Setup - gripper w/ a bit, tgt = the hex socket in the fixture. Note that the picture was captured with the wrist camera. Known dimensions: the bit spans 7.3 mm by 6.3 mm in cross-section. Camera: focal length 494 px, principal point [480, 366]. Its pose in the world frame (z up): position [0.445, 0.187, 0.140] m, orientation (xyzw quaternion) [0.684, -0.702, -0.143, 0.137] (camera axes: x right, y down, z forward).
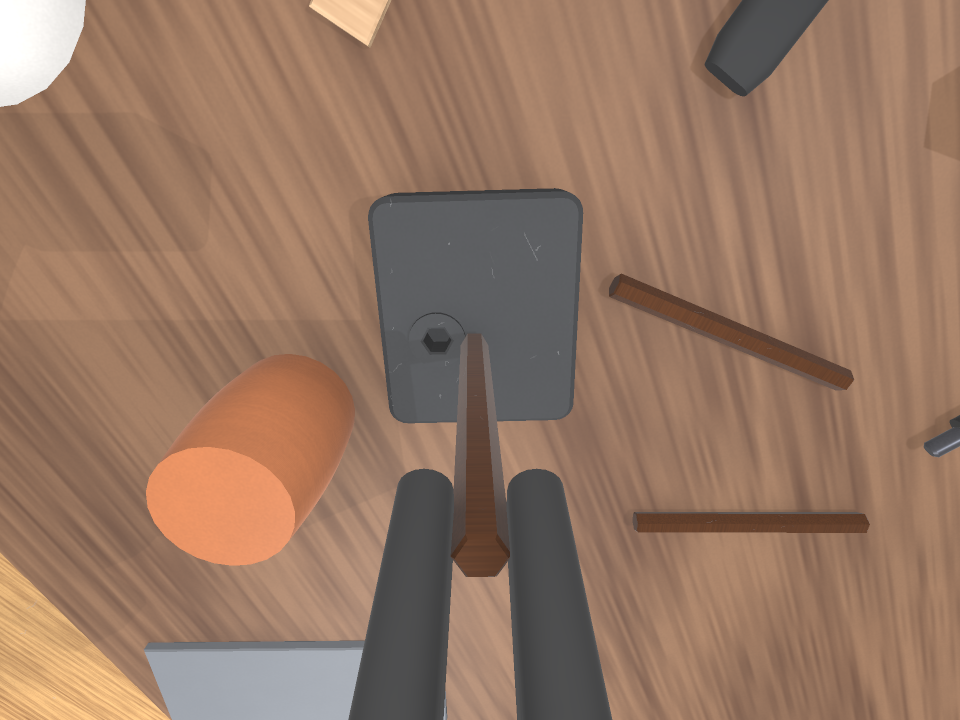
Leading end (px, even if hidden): [474, 344]
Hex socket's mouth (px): [437, 341]
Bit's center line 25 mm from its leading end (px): [475, 380]
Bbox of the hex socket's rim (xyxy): [423, 329, 450, 352]
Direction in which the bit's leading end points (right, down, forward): [-0.02, -0.36, 0.93]
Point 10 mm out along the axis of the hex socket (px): [433, 354]
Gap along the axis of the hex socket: 1 mm
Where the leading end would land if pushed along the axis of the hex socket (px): [474, 343]
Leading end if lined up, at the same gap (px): [436, 342]

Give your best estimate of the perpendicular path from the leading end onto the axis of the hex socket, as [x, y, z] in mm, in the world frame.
[0.8, 10.0, 0.0]

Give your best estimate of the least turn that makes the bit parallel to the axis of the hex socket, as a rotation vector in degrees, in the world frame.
[-1, -2, 0]

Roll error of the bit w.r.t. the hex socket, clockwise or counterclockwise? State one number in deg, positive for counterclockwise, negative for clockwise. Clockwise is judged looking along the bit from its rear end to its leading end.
-1.6

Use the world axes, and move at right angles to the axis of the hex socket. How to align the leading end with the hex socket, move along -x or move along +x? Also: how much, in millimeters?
1 mm +x

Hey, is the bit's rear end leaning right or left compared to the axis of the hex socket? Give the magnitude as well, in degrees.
1.1° right

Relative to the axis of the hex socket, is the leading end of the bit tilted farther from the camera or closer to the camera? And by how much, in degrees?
2.2° farther

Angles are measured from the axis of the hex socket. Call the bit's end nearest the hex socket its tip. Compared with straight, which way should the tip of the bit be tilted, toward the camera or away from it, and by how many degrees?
Toward the camera, 2.2°

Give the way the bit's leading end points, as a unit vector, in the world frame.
[-0.04, 0.03, -1.00]
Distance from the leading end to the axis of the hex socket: 10 mm
